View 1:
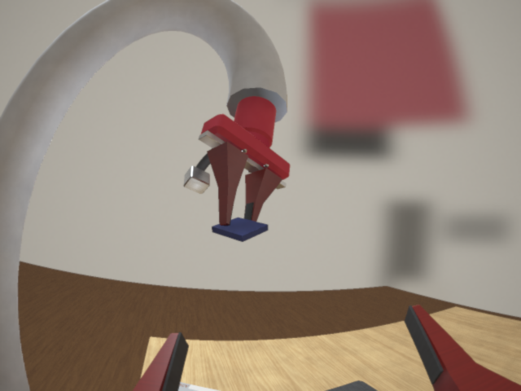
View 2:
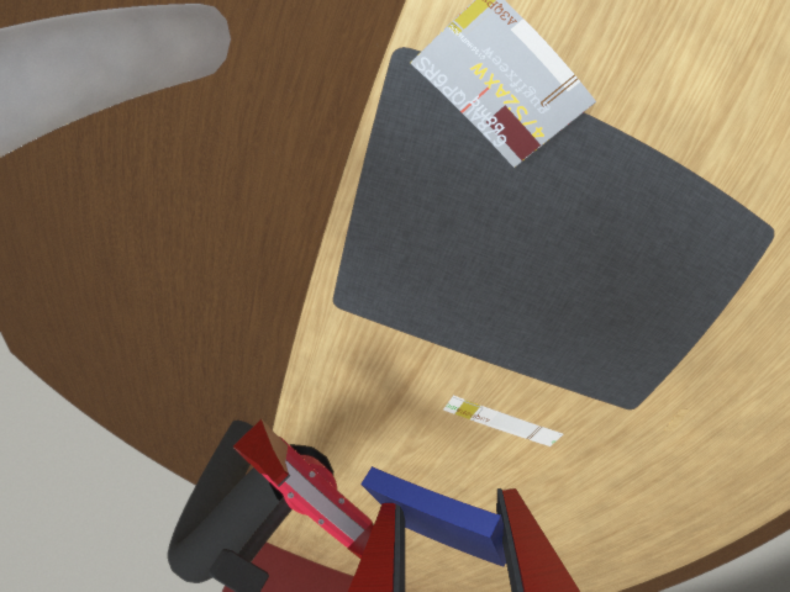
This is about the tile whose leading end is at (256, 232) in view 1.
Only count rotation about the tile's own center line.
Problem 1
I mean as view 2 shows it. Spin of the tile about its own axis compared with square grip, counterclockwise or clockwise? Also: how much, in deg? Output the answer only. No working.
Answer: clockwise, 32 deg

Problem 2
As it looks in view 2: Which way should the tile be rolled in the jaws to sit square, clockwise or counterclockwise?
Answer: counterclockwise

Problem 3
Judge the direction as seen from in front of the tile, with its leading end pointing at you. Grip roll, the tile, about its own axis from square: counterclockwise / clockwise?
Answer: counterclockwise

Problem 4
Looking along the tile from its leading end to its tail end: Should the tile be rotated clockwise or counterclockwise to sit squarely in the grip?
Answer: clockwise

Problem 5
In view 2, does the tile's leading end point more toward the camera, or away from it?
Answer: away
